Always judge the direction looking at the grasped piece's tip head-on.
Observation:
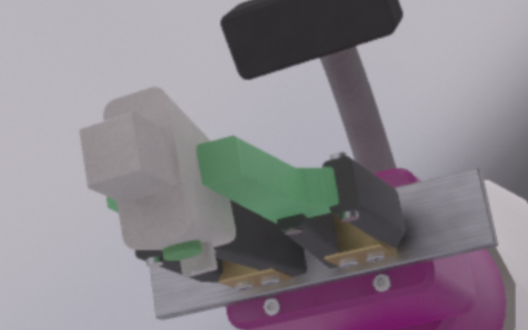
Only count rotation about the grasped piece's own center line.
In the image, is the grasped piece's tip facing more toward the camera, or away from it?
toward
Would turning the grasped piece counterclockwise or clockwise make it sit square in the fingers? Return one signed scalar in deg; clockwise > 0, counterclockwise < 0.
+2.6
